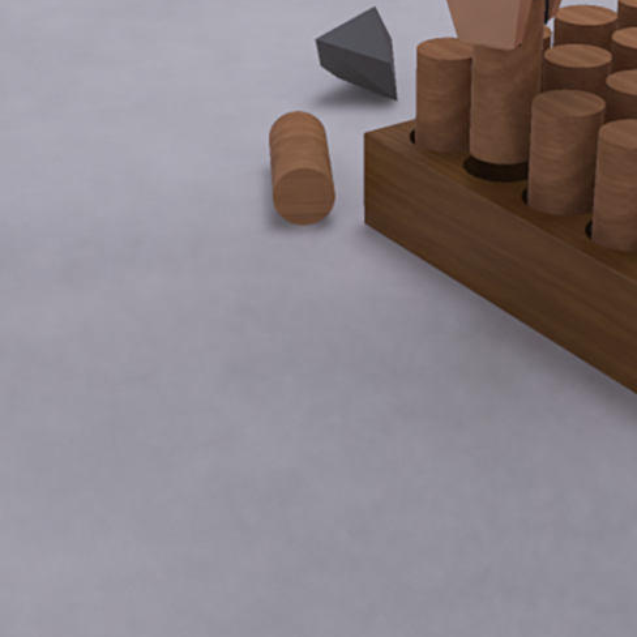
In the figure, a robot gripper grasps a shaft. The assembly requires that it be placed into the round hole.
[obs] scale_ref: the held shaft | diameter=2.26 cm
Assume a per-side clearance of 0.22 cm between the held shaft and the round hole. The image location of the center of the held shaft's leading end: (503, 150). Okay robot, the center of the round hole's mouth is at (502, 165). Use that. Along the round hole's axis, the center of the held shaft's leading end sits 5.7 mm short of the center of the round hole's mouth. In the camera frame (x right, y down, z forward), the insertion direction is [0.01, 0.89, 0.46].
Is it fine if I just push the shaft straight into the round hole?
Yes. It's lined up and straight, so push it straight in.
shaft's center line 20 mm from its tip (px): (505, 94)
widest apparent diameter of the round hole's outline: 80 px
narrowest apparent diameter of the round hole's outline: 32 px
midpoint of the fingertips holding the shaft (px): (508, 31)
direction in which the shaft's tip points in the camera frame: [0.01, 0.89, 0.46]
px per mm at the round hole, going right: 3.0
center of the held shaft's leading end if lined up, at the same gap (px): (503, 150)
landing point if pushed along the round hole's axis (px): (502, 165)
